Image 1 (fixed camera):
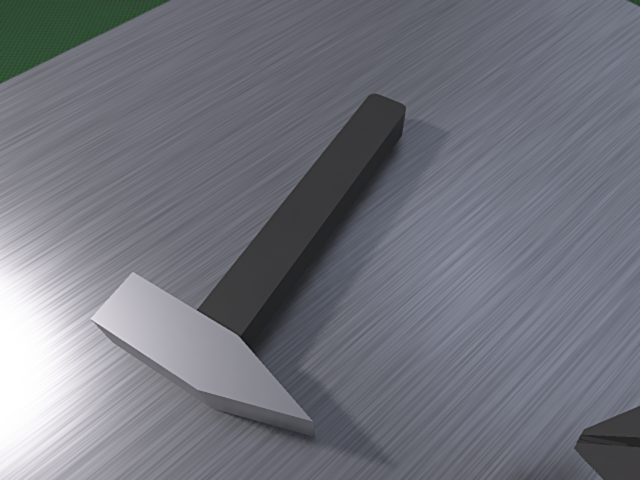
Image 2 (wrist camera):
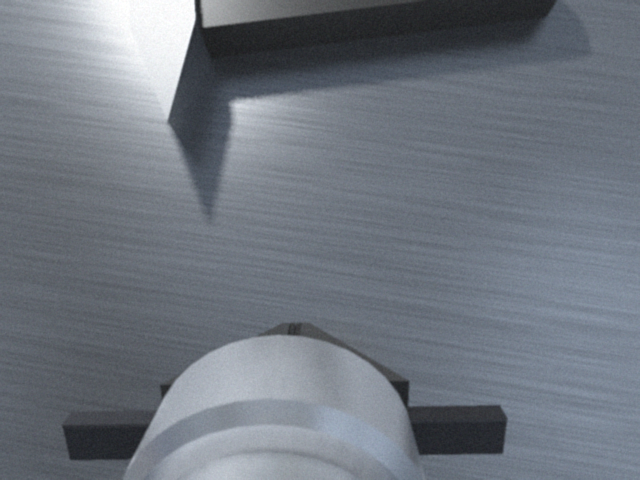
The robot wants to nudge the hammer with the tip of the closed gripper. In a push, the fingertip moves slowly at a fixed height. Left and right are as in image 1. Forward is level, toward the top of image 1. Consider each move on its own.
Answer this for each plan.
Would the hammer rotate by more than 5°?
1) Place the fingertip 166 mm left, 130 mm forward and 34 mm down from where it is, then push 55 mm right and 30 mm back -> Yes.
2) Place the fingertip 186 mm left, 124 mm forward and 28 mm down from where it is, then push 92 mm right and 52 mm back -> Yes.
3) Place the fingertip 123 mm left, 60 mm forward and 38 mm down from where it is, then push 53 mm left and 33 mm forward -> Yes.
